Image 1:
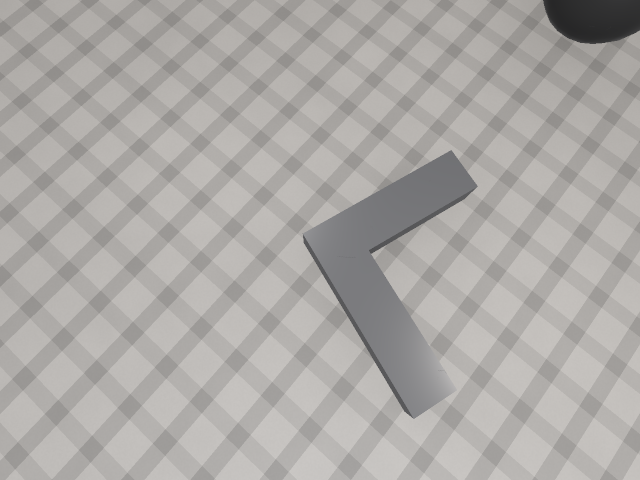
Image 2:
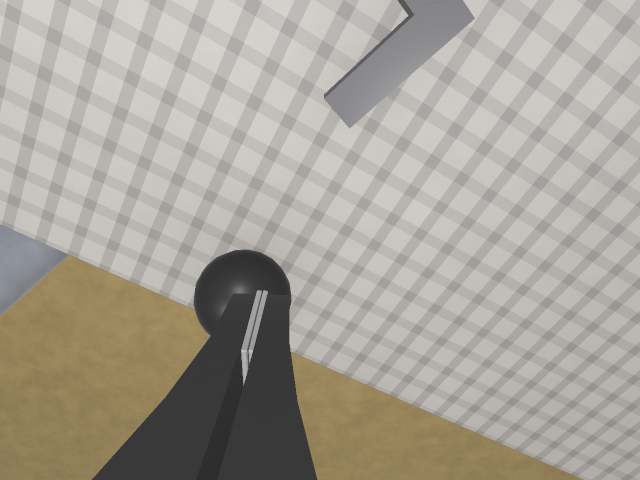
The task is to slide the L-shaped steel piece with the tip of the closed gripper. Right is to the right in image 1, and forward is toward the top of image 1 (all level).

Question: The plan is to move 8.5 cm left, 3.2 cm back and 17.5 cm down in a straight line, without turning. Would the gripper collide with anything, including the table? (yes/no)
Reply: yes
